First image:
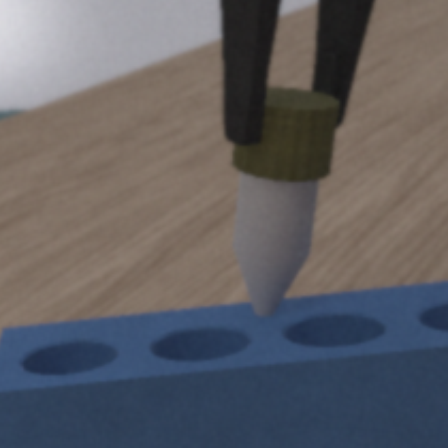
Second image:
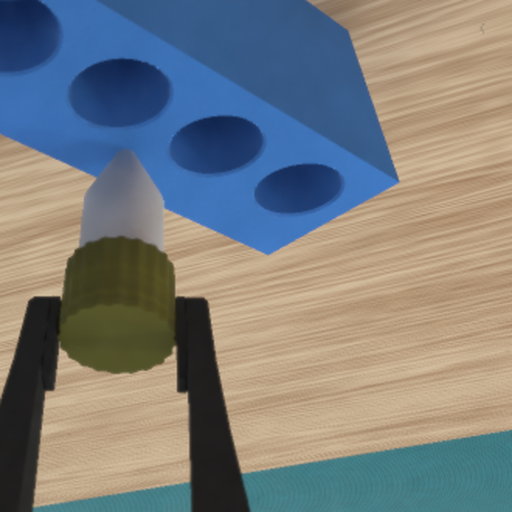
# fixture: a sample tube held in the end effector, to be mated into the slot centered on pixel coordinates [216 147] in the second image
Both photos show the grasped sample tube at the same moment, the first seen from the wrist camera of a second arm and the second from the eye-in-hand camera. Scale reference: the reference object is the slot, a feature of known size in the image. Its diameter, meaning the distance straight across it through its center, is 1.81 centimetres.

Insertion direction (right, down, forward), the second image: [-0.04, -0.78, 0.63]
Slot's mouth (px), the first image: x=200, y=342
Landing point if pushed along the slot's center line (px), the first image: x=264, y=315
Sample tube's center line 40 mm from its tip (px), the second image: x=117, y=328
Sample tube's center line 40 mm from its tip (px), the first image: x=287, y=110

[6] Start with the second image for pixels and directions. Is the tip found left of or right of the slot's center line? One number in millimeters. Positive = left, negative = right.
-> 17.5

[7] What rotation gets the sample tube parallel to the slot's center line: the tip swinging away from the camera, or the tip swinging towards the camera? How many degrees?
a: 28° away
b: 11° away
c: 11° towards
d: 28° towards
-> c
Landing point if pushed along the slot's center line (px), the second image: x=125, y=153
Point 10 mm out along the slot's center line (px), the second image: x=223, y=190

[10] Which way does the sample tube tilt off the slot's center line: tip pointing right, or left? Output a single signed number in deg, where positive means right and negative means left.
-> 4

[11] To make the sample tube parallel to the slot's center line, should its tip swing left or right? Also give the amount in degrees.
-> Left, 4°
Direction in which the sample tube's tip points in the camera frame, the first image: [-0.05, 0.94, 0.33]
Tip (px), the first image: x=263, y=312
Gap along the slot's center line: 0.5 mm
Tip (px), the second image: x=125, y=155
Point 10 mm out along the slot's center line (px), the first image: x=195, y=291

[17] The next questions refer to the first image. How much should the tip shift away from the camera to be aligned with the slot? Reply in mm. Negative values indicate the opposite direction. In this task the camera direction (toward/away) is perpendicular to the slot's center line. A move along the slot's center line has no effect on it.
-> -12.5

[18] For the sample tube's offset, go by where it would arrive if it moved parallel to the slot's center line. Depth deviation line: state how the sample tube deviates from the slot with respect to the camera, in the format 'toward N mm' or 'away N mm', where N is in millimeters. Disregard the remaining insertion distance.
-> away 12.5 mm
